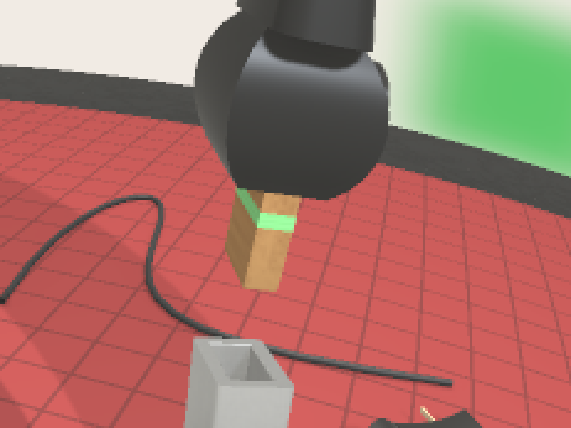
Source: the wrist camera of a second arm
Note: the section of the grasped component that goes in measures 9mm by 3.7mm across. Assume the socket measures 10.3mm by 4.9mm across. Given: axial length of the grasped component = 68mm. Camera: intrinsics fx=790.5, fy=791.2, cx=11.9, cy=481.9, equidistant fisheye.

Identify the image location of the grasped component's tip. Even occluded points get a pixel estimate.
x=249, y=270
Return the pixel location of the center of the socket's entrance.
x=241, y=361
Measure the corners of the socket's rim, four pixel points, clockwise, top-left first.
x=210, y=343, x=250, y=344, x=275, y=380, x=231, y=379
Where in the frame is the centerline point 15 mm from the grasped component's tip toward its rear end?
x=279, y=137
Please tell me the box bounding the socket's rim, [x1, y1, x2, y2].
[210, 343, 275, 380]
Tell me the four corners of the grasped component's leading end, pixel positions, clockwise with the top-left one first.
x=225, y=250, x=255, y=253, x=275, y=291, x=242, y=288
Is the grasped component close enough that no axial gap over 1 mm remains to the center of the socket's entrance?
No
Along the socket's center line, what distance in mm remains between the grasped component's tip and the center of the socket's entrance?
11.1 mm
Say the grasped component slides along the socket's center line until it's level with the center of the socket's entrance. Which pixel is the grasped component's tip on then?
x=237, y=366
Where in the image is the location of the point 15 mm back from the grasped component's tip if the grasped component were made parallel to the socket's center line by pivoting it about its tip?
x=262, y=129
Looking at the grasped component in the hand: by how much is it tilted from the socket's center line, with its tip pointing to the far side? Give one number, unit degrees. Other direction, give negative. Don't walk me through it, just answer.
+10
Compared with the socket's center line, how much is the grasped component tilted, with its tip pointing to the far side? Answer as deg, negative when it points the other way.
+10
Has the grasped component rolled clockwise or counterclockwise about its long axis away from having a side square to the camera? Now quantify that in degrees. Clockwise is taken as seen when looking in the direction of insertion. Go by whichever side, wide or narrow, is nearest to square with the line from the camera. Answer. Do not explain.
Counterclockwise, 20 degrees
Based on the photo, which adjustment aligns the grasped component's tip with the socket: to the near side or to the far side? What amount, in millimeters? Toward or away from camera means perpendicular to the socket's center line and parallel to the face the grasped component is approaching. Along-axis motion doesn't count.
Far side, 1.8 mm
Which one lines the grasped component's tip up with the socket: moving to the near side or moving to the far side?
Far side
